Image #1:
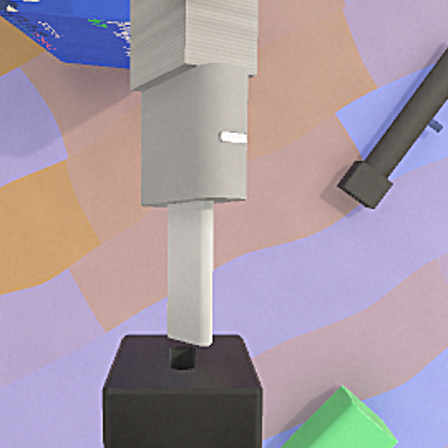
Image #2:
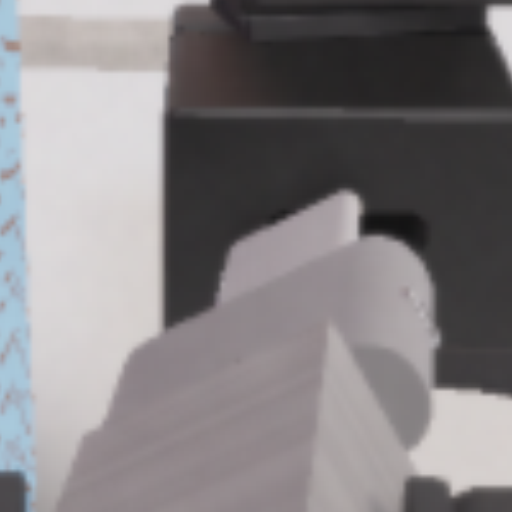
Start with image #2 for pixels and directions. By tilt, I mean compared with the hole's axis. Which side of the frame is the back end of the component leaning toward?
Left
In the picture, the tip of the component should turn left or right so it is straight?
left
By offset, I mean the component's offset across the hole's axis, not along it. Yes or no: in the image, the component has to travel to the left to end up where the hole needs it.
No
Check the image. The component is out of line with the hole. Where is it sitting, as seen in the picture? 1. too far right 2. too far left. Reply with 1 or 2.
2
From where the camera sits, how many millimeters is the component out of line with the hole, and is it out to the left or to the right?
2.8 mm, to the left
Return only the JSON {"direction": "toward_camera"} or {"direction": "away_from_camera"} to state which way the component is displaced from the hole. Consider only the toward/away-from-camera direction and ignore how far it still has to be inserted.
{"direction": "toward_camera"}
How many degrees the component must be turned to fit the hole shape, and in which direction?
30° clockwise
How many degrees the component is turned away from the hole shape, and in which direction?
30° counterclockwise
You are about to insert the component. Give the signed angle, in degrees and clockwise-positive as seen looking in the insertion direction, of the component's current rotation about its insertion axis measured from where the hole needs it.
-30°
